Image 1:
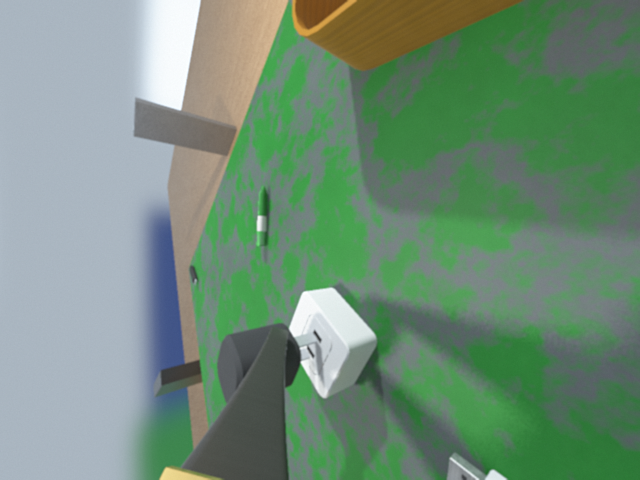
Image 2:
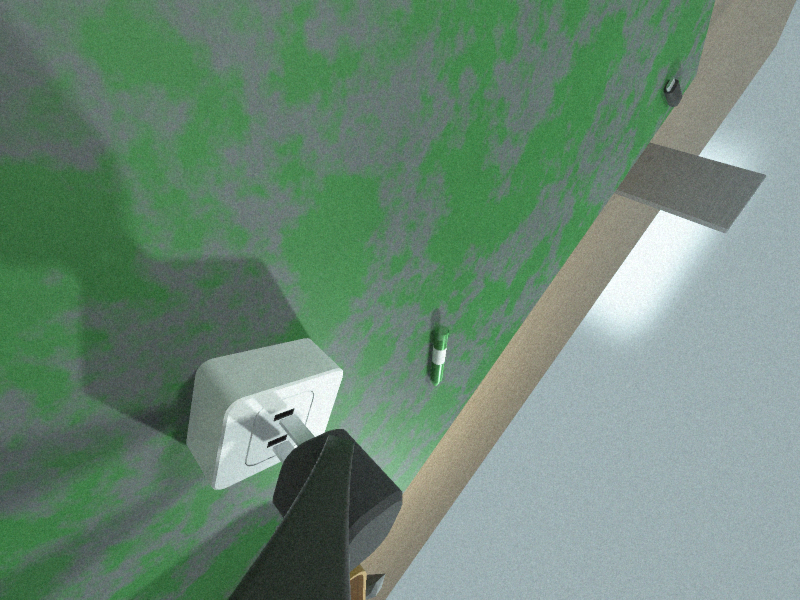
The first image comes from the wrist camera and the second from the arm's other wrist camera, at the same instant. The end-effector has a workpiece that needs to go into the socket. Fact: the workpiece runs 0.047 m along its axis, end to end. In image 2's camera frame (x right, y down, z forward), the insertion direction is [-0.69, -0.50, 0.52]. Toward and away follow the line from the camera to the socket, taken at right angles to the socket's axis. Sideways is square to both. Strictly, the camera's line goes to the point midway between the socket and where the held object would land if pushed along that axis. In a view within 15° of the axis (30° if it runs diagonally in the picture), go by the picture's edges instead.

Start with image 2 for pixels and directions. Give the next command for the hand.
It's lined up and straight, so guide it straight in.

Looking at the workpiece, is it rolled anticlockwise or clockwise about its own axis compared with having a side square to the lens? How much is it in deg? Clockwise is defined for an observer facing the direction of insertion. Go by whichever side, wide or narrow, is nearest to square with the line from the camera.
clockwise, 33.7 degrees
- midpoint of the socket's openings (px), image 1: (313, 344)
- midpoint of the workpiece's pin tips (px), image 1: (311, 345)
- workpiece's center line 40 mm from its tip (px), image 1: (241, 367)
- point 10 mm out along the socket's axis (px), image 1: (299, 348)
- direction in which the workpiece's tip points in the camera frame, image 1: [0.78, 0.00, 0.62]
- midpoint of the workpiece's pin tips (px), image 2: (283, 431)
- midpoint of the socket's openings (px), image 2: (280, 428)
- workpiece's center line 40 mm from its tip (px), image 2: (354, 520)
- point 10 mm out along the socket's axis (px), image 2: (296, 447)
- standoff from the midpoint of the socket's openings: 1.8 mm
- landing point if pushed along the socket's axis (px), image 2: (280, 428)
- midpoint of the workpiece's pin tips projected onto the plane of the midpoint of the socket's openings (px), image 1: (313, 344)
